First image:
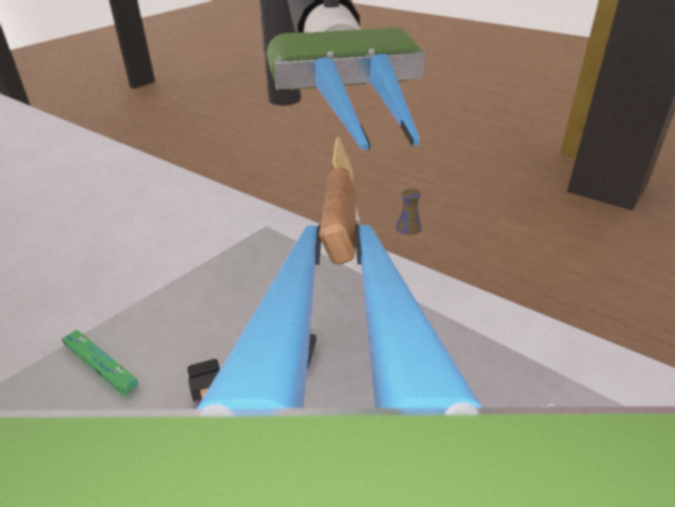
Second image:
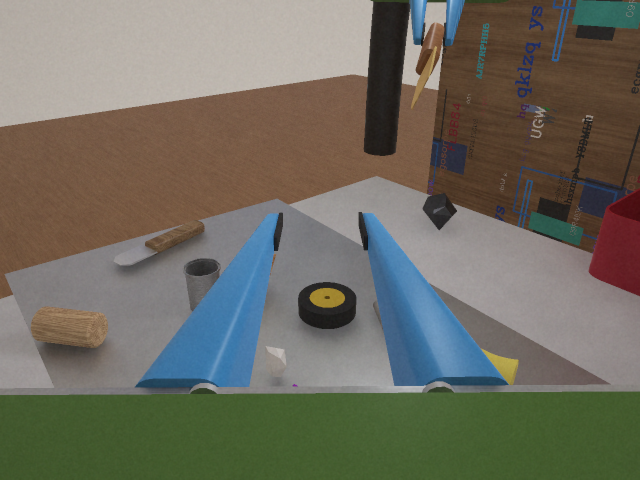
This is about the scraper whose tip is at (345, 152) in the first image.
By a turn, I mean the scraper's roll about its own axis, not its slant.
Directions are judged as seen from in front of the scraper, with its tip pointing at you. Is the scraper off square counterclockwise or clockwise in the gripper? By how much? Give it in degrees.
22° clockwise
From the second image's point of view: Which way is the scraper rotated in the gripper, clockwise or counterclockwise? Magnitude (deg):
22° clockwise
